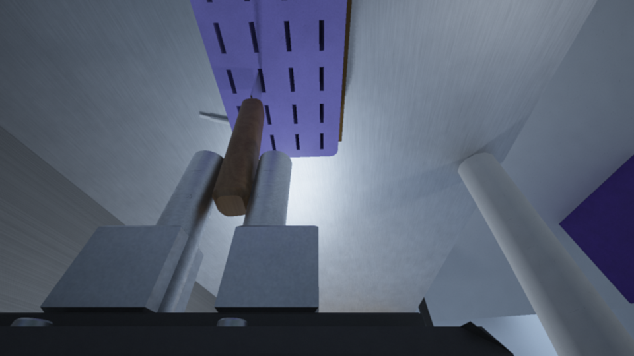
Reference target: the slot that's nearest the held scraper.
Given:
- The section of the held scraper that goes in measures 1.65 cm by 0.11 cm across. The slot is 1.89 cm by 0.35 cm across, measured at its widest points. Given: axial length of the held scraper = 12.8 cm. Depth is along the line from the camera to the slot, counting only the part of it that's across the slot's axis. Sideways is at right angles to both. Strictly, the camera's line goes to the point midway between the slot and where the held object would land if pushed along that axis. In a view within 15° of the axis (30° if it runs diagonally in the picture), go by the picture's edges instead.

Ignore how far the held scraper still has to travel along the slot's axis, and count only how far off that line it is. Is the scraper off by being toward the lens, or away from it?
Toward the lens, 1.5 mm.

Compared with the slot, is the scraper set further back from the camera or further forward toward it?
Further forward

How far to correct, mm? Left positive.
-1.4 mm

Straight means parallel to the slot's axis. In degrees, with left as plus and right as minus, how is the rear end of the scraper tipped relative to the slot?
-2°

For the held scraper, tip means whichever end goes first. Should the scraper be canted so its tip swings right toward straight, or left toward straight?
Right

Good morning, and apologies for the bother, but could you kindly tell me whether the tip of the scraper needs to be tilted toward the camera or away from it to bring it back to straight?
Toward
